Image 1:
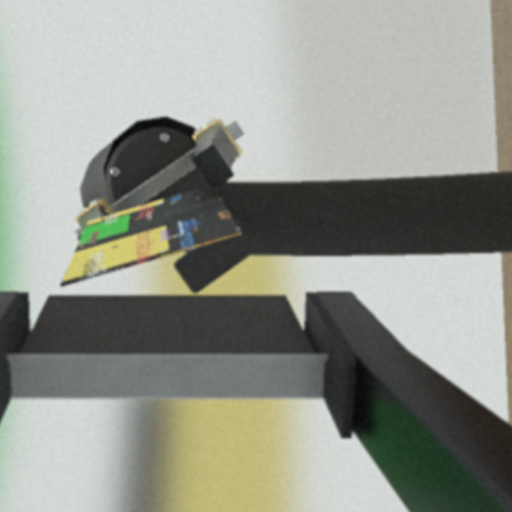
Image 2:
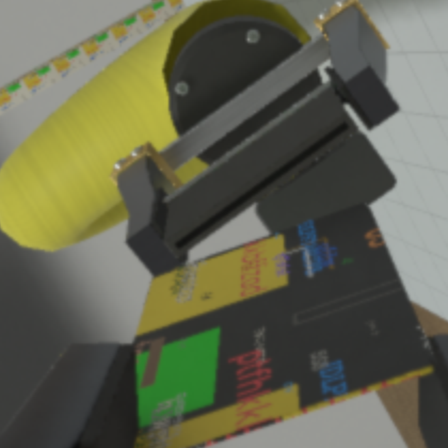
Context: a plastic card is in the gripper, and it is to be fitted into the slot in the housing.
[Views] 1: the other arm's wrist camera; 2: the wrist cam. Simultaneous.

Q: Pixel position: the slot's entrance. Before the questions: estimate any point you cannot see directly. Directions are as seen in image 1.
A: (167,305)
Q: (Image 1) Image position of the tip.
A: (150,259)
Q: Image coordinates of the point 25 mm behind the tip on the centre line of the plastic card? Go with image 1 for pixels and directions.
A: (150,238)
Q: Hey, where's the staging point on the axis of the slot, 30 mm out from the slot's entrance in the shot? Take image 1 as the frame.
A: (167,267)
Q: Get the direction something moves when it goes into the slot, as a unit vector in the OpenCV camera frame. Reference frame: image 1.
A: [0.00, 0.18, -0.98]
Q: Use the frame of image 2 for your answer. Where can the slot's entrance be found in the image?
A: (261,186)
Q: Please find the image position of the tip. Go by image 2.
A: (260,239)
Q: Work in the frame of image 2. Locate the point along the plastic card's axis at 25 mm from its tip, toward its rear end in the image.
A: (261,277)
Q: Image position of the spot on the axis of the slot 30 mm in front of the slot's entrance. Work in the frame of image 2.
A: (267,222)
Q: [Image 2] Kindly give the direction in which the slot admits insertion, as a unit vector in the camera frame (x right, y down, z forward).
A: [-0.08, -0.25, 0.97]
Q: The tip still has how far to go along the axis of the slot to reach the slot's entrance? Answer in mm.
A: 23.9 mm
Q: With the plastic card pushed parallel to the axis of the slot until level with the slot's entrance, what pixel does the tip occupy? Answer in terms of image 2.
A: (255,209)
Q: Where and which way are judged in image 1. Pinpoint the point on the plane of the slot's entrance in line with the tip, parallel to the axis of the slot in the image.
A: (148,289)
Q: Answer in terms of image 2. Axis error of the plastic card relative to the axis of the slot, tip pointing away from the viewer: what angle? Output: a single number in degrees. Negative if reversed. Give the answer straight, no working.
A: 1.3
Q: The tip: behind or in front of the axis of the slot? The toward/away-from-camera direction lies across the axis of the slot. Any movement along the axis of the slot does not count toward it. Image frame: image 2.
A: Behind
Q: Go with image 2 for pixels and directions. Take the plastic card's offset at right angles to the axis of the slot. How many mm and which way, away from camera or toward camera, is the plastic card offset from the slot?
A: 6.0 mm away from the camera.
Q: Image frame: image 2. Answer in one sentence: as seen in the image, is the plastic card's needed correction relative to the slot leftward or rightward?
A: Its needed correction is rightward.
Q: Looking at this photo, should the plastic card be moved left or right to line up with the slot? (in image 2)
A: It should be moved right.
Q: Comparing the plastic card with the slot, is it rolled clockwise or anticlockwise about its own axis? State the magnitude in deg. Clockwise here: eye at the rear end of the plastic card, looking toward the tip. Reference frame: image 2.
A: 16.4 degrees clockwise
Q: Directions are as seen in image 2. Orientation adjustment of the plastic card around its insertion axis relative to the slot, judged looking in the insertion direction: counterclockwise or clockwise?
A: counterclockwise
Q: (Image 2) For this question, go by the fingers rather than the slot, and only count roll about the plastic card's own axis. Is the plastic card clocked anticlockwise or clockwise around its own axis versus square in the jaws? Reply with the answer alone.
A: Anticlockwise
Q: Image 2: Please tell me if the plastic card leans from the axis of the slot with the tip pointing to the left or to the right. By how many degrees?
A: 2.4 degrees right
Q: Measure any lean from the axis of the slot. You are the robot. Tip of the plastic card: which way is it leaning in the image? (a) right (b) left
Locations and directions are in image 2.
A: a
